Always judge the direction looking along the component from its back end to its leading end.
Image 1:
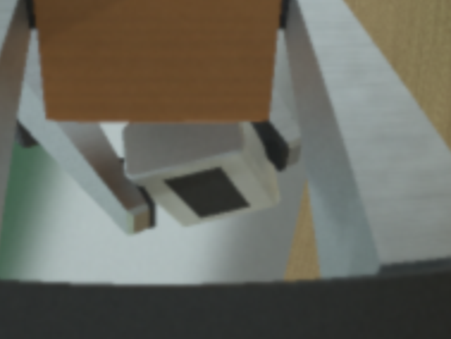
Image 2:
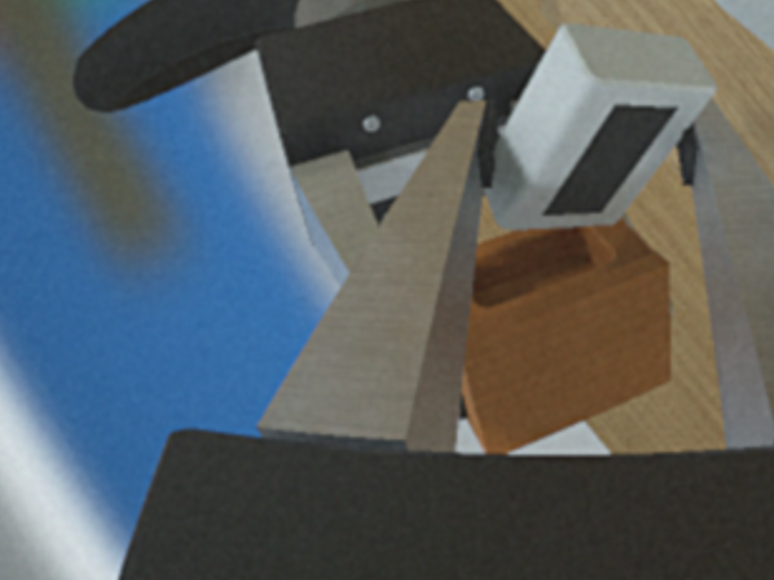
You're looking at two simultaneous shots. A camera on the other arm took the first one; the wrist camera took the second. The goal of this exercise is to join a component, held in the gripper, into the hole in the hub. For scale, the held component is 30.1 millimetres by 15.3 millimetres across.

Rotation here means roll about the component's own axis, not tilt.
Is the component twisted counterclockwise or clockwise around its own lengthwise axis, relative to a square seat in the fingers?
Counterclockwise
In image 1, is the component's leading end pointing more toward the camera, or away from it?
Toward
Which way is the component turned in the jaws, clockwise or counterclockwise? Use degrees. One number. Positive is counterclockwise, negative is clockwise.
24
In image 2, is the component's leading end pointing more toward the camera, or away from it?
Away
